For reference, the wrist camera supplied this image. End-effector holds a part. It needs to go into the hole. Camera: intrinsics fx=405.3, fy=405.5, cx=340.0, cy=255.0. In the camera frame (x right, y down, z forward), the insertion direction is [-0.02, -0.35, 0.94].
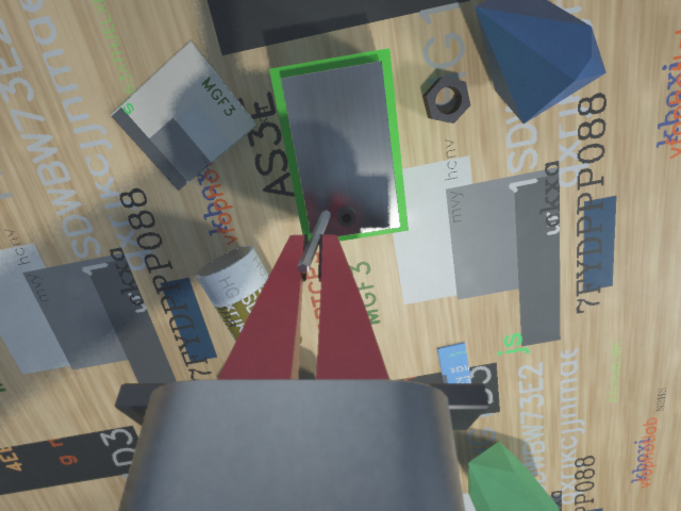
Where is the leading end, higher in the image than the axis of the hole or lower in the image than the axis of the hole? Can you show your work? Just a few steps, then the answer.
Leading end at (326, 214), hole at (346, 218)
Gap along the axis ≈ 5.9 mm
Pushed straight in, it lands at (326, 210)
Its miss has a component of 8.0 px toward the top of the picture
Scale that way ≈ 2.37 px/mm
Offset = 8.0 / 2.37 = 3.4 mm
So: higher

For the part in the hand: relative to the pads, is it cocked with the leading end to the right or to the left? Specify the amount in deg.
right, 7°

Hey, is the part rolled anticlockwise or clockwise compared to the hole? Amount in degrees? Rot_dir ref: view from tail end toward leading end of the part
Unclear from this view: somewhere between 25° clockwise and 4° anticlockwise. I'd look again from closer, or from another side.

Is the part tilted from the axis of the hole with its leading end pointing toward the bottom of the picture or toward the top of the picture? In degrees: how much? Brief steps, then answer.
Leading end at (326, 214)
30 mm back along its center line: (311, 248)
If it were straight, that would be at (324, 237)
The difference has a component of 10.9 px toward the bottom of the picture
At about 2.89 px/mm, that's 10.9 / 2.89 = 3.8 mm
Its tail end leans asin(3.8 / 30) = 7° that way, so its leading end points toward the top of the picture
So: up, 7°

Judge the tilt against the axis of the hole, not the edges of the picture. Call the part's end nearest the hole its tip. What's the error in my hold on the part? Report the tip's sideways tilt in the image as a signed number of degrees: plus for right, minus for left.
8°

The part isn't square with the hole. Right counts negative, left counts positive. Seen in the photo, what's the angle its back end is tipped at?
8°

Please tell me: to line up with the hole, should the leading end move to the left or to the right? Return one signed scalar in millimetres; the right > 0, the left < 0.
8.3

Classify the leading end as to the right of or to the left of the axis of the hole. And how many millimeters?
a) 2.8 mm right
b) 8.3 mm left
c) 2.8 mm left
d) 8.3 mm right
b

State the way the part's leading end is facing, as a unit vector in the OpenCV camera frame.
[0.13, -0.46, 0.88]

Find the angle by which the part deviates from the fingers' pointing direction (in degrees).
26°

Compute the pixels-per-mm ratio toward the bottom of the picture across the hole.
2.4

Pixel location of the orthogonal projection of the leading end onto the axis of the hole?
(347, 222)
